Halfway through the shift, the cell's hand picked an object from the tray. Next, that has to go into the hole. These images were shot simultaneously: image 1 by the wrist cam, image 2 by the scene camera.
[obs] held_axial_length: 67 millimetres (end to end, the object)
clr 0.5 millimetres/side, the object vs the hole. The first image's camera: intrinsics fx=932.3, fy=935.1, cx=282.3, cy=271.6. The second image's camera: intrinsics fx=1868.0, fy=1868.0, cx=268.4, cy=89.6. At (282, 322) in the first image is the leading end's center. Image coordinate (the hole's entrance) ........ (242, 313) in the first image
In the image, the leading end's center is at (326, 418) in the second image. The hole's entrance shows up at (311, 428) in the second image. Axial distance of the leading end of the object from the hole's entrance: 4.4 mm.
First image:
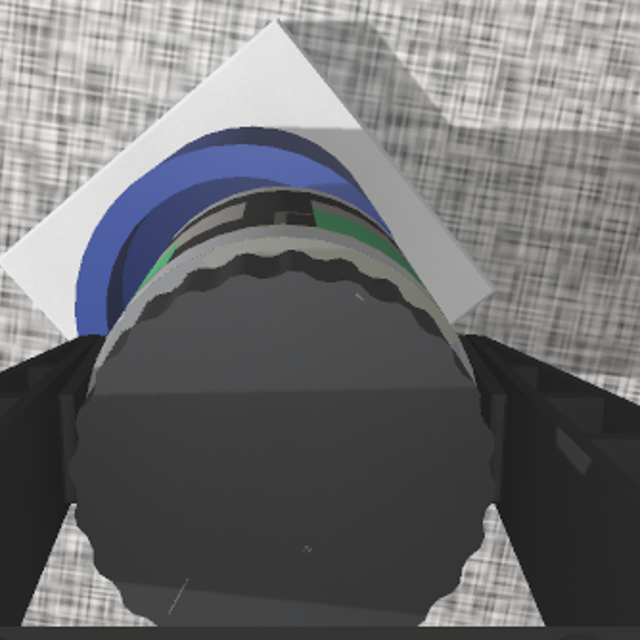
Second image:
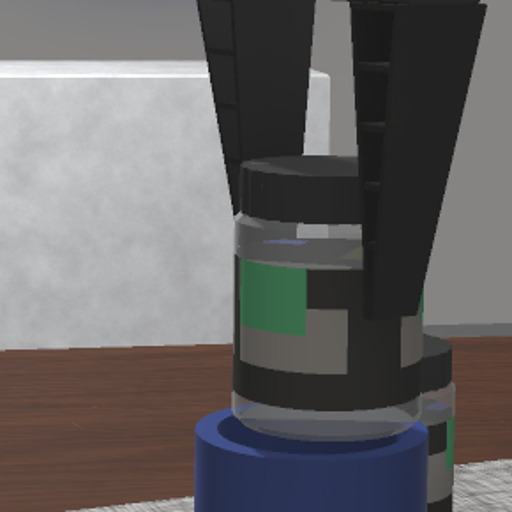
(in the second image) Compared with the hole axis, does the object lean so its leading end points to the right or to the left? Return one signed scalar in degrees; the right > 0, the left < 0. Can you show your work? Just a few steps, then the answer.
Leading end at (326, 418)
50 mm back along its center line: (329, 230)
If it were straight, that would be at (329, 230)
The difference has a component of 0.0 px to the left
At about 3.83 px/mm, that's 0.0 / 3.83 = 0.0 mm
Its tail end leans asin(0.0 / 50) = 0° that way
Final answer: 0

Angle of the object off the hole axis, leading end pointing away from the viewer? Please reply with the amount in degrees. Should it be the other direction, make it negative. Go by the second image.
0

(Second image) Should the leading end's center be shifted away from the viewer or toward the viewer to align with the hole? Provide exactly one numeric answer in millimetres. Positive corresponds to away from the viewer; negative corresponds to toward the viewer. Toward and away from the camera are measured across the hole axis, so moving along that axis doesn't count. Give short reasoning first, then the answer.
The second image: leading end at (326, 418), hole at (311, 428)
The first image: leading end at (282, 322), hole at (242, 313)
Let g be the gap along the axis, d the offset away from the second image's camera, and s the offset to the right in the second image
s ≈ 3.9 mm
In the second image it looks 2.7 mm out along the axis: 0.97 g + 0.25 d = 2.7
In the first image it looks 7.4 mm across the axis (right is positive): -0.9 d + 0.43 s = 7.4
Solving: g = 4.4 mm, d = -6.4 mm
Final answer: +6.4

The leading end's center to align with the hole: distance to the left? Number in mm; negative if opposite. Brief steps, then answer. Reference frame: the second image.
Leading end at (326, 418), hole at (311, 428)
Gap along the axis ≈ 4.4 mm
Pushed straight in, it lands at (326, 435)
Its miss has a component of 14.8 px to the right
Scale that way ≈ 3.78 px/mm
Offset = 14.8 / 3.78 = 3.9 mm
Final answer: +3.9

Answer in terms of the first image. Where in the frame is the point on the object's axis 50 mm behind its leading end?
(282, 423)

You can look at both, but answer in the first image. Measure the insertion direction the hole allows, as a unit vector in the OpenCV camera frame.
[0.00, -0.21, 0.98]

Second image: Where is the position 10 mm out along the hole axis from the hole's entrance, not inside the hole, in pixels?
(312, 391)

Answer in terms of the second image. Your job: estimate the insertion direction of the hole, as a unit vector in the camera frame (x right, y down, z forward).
[-0.01, 1.00, 0.08]

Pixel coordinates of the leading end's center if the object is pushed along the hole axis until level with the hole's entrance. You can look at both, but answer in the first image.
(282, 315)
